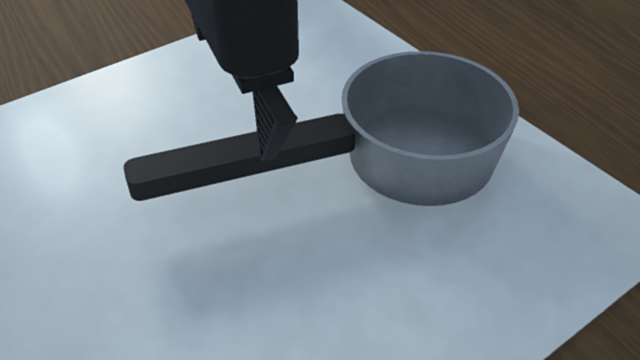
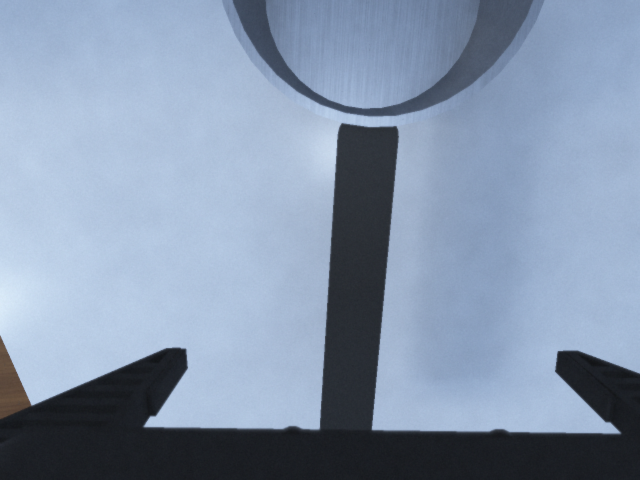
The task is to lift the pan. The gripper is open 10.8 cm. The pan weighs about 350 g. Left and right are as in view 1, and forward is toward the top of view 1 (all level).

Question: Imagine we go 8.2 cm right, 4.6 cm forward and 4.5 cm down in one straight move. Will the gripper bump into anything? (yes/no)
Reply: yes
